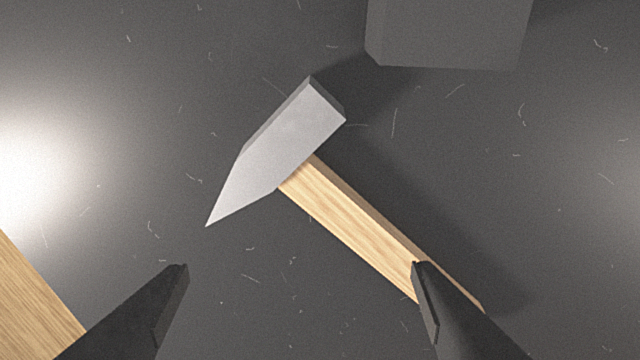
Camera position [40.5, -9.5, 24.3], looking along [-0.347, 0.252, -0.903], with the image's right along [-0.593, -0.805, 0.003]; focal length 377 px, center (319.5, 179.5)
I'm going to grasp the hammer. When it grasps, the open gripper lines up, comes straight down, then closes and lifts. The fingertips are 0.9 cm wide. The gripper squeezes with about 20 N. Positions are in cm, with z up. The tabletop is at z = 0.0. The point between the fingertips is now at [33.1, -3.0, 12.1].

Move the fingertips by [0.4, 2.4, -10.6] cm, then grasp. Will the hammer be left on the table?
Yes.
